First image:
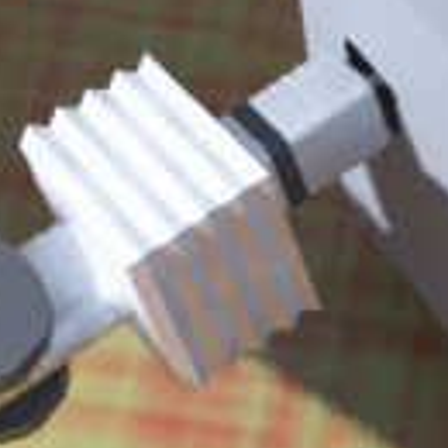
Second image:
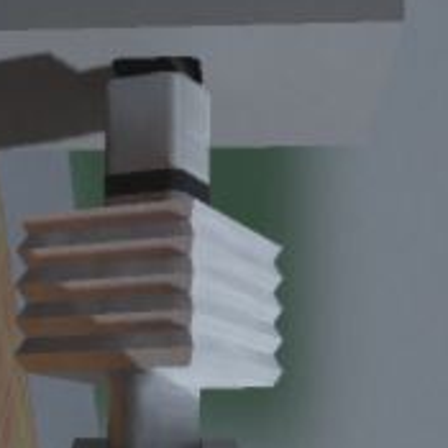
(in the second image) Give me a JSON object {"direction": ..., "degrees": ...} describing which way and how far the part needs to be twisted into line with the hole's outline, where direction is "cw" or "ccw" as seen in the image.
{"direction": "cw", "degrees": 20}
